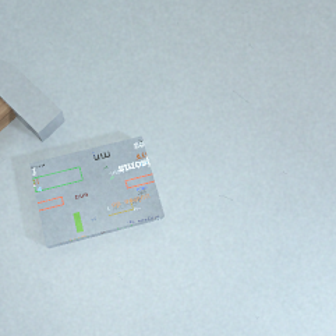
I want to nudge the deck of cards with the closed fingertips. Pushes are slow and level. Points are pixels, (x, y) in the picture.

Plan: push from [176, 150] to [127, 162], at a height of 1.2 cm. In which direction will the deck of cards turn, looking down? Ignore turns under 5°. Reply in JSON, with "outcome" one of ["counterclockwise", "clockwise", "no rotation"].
{"outcome": "counterclockwise"}
